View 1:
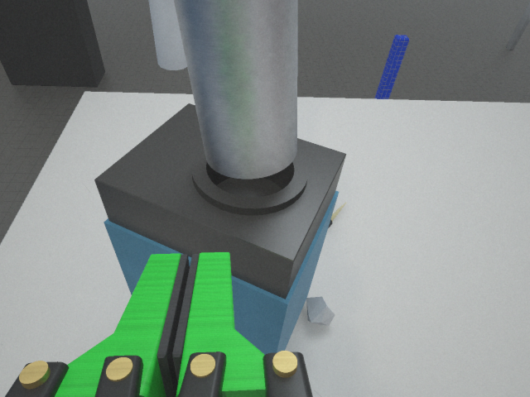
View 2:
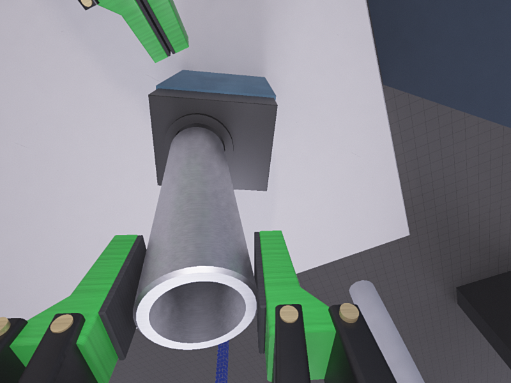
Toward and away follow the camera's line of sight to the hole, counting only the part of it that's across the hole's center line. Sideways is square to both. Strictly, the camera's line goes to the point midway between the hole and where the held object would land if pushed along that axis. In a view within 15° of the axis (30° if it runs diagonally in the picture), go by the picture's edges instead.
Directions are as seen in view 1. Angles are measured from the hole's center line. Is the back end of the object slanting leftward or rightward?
It slants leftward.

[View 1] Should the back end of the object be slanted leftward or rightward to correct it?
It should be slanted rightward.

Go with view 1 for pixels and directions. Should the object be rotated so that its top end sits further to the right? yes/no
yes

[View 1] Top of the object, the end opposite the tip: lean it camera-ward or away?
Camera-ward

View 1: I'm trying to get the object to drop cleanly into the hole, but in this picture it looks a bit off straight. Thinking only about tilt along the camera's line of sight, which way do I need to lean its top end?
Toward the camera
